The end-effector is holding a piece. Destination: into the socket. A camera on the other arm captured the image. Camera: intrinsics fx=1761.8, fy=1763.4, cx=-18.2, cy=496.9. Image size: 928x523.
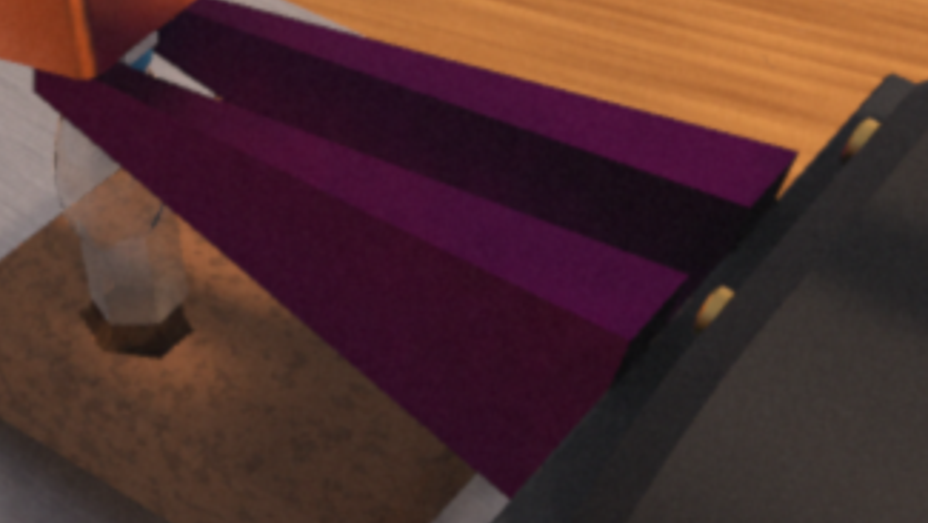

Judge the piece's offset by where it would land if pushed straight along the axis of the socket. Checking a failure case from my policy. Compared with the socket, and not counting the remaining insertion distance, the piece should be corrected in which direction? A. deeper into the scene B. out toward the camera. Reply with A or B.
B

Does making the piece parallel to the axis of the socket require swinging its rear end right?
Yes

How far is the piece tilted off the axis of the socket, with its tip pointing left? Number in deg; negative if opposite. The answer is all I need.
-13

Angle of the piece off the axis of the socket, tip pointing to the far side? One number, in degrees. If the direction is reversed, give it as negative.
-4

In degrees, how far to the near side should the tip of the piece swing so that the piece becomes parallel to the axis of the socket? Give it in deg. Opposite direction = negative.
-4

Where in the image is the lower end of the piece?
(140, 299)

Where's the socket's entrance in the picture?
(137, 320)

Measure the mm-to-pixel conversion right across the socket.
7.2

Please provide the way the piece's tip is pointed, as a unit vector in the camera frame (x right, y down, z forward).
[0.20, 0.73, 0.66]

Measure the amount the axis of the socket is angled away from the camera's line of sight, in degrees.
48 degrees

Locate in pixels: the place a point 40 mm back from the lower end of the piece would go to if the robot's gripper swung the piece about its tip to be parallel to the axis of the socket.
(165, 53)

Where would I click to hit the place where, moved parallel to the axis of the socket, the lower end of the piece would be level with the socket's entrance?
(138, 311)

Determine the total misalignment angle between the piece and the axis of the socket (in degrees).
13 degrees
